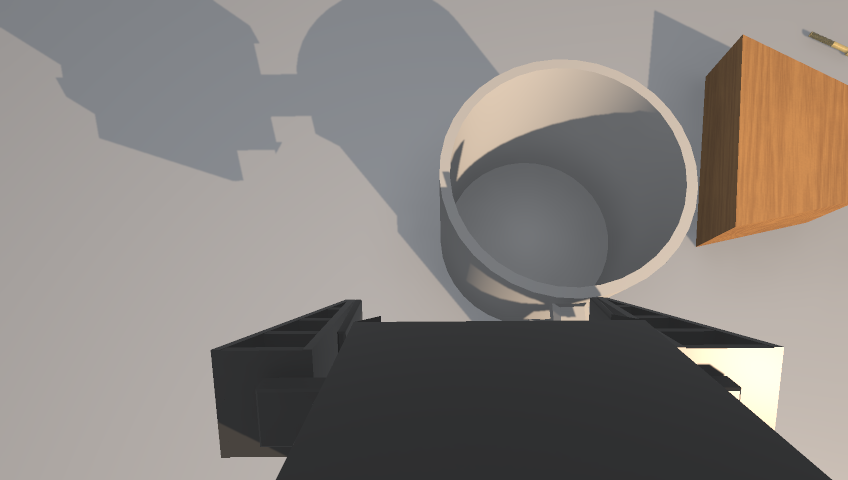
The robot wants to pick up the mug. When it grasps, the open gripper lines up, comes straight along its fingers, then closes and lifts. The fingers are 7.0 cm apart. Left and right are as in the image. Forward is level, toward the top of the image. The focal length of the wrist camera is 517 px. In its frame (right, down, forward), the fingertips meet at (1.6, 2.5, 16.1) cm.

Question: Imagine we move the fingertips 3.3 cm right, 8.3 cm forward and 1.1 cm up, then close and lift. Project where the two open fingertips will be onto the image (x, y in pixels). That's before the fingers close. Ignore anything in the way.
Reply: (463, 63) and (678, 58)

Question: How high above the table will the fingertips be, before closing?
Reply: 9.7 cm

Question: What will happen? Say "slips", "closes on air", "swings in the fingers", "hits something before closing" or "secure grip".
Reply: closes on air

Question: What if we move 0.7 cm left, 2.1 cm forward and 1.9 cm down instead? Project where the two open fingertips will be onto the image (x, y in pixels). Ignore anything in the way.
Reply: (352, 267) and (548, 265)

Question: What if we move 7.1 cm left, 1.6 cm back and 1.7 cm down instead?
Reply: (162, 375) and (365, 374)

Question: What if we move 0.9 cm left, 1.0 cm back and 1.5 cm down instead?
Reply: (342, 354) and (552, 353)

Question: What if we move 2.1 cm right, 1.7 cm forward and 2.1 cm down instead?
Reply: (432, 279) and (629, 277)
